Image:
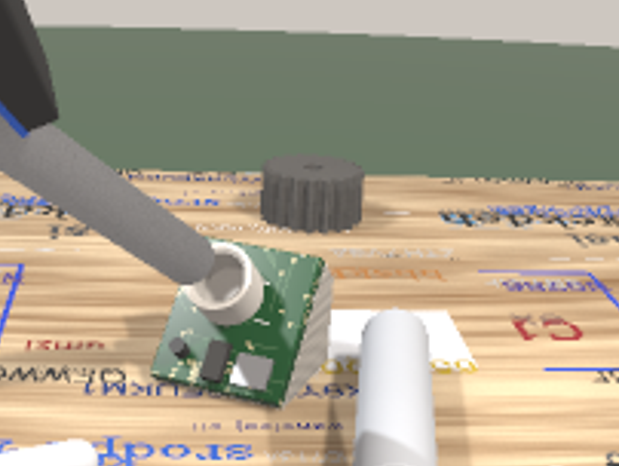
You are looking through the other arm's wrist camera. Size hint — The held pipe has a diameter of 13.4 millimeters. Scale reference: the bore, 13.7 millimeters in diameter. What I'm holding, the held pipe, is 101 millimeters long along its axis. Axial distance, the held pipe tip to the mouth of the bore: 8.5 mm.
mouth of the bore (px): (217, 275)
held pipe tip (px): (189, 259)
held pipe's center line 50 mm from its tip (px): (89, 190)
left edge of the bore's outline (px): (191, 278)
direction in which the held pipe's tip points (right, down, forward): [0.40, 0.34, 0.85]
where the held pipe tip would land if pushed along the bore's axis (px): (200, 272)
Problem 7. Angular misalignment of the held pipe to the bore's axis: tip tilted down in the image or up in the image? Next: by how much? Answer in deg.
up, 5°
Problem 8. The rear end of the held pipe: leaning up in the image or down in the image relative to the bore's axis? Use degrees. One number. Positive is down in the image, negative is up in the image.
5
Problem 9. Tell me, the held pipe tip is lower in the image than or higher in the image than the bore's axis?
higher
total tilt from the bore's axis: 9°
